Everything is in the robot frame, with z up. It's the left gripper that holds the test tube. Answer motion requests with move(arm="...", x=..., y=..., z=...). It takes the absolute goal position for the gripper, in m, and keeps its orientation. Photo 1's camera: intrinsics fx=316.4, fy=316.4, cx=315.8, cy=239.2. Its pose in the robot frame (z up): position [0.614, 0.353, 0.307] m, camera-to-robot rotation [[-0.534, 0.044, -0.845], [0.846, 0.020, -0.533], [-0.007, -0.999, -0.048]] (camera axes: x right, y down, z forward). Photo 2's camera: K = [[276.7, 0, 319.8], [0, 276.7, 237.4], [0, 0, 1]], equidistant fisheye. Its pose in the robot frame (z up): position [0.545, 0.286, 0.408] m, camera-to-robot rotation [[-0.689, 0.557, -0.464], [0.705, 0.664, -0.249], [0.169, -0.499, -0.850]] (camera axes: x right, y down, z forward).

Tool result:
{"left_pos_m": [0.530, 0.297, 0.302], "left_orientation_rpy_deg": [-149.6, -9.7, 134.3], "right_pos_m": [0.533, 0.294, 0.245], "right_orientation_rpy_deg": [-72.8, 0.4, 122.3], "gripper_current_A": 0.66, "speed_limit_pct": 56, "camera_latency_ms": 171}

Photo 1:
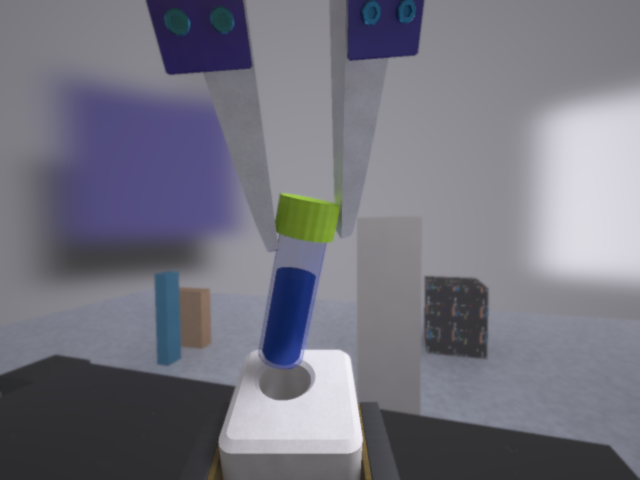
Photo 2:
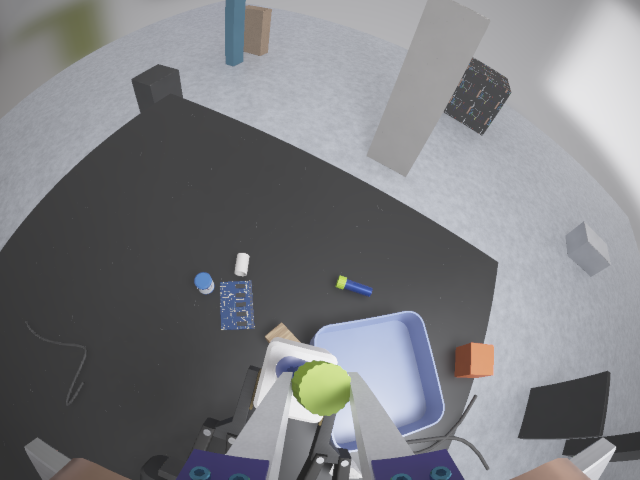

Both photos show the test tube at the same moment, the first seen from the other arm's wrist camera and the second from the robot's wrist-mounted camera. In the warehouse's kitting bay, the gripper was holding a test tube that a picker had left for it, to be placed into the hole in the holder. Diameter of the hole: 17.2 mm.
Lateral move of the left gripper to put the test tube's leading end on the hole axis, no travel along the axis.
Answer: move(arm="left", x=0.532, y=0.301, z=0.301)
